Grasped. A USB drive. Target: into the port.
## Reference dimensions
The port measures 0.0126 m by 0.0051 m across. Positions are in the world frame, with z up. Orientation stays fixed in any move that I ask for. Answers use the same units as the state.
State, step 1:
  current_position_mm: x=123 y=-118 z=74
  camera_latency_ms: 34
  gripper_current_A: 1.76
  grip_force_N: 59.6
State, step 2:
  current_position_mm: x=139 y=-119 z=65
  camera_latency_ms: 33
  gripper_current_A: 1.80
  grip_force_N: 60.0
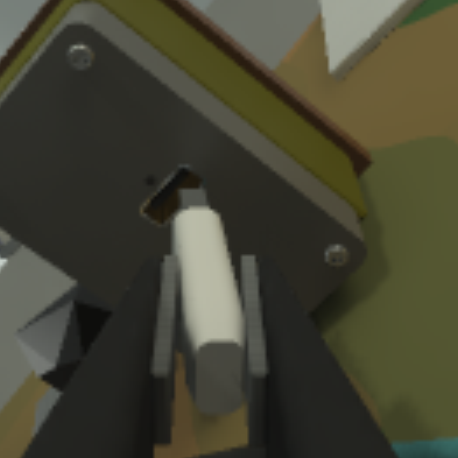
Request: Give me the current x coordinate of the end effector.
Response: 139 mm
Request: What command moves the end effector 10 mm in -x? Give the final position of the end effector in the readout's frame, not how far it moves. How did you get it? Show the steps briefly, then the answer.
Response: Now at x=139 y=-119 z=65
Move by x=-10 y=0 z=0
x: 139 - 10 = 129
y: -119 + 0 = -119
z: 65 + 0 = 65
So: x=129 y=-119 z=65
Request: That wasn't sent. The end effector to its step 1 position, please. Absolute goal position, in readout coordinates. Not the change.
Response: x=123 y=-118 z=74
